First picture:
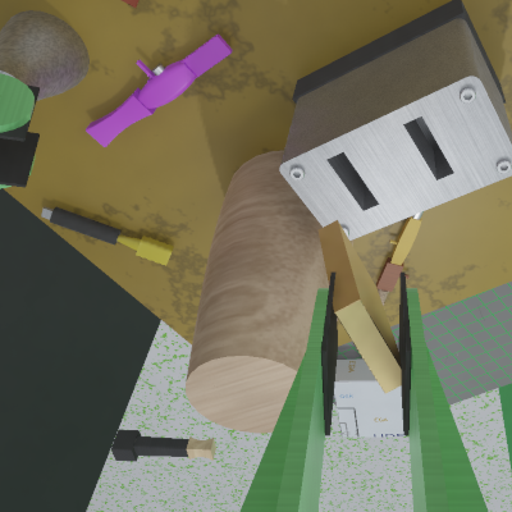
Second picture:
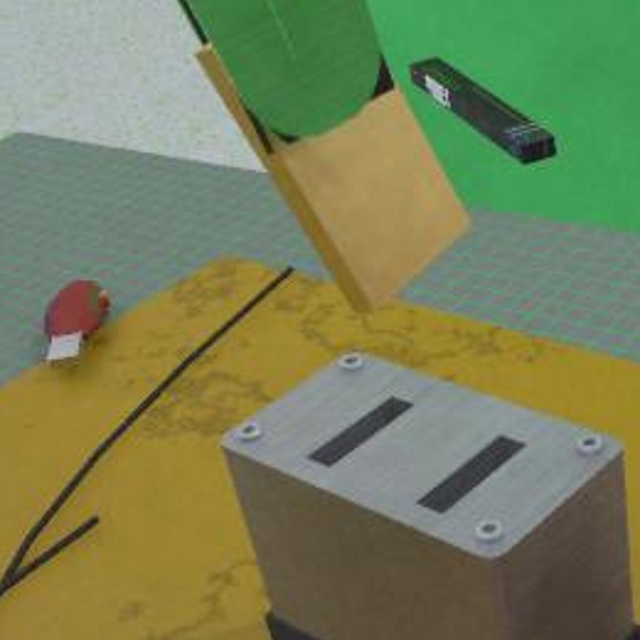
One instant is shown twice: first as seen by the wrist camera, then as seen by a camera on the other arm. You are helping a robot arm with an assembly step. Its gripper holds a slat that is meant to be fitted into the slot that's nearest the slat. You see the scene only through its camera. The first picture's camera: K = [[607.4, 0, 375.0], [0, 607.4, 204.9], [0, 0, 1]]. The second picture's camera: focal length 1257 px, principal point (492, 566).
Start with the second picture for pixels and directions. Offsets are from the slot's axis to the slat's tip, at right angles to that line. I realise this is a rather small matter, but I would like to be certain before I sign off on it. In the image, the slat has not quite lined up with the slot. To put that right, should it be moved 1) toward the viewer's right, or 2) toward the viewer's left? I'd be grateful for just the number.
1
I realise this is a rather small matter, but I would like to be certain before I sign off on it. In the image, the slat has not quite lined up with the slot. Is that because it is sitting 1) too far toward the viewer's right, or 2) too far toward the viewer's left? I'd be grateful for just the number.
2
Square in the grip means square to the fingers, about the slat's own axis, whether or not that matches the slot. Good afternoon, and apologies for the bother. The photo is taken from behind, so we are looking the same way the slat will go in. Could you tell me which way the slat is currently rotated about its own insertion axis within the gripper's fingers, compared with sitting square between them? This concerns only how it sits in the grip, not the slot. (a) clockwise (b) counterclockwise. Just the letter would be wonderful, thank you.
b
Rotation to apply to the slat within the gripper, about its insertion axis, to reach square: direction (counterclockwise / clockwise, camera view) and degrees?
clockwise, 26°
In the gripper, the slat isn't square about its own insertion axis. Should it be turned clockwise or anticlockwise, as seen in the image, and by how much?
clockwise, 26°
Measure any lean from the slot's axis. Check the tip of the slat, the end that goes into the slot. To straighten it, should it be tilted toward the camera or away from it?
Away from it
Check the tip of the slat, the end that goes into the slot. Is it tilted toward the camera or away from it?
Toward the camera
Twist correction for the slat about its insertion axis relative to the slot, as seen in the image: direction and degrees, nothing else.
counterclockwise 4°
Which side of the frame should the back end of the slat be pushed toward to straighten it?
Right
